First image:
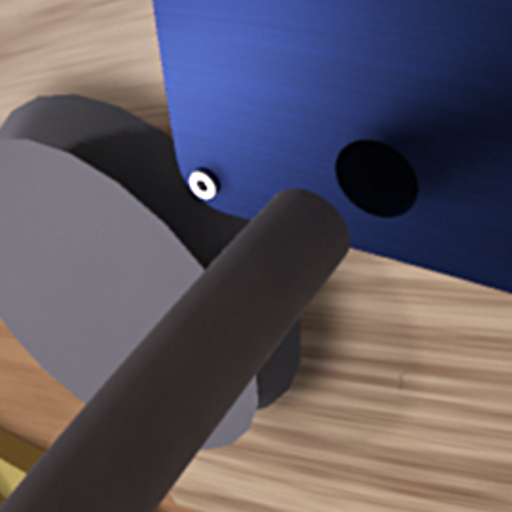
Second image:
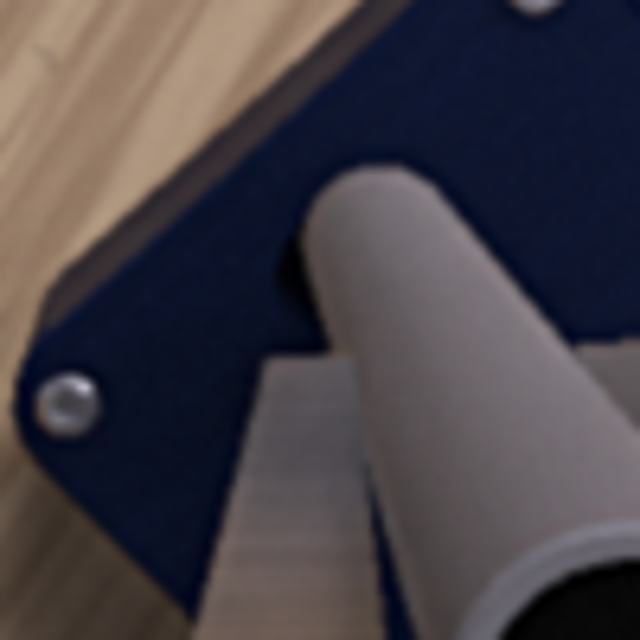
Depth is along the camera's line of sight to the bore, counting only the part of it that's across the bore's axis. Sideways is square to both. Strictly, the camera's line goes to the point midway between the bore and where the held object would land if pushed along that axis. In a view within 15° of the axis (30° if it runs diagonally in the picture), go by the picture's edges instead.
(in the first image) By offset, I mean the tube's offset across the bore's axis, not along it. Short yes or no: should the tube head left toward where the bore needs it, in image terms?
No

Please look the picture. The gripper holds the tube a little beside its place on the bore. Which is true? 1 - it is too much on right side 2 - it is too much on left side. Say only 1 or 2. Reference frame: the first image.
2

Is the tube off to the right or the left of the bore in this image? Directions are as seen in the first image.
The left

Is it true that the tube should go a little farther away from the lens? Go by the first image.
No

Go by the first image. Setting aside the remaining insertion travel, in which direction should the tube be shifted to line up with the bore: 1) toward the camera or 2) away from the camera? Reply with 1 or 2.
1

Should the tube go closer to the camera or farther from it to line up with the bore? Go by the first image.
Closer

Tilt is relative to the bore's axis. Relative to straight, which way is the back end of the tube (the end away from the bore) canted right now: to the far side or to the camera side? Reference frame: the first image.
Far side

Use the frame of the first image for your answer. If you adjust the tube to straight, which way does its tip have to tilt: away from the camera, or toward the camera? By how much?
Away from the camera, 2 degrees
